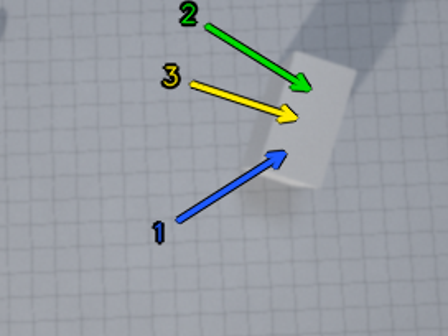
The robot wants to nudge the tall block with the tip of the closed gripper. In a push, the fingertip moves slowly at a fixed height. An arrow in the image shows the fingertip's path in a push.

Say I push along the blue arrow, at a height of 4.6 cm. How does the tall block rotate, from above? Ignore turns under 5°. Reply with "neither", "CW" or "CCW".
CCW
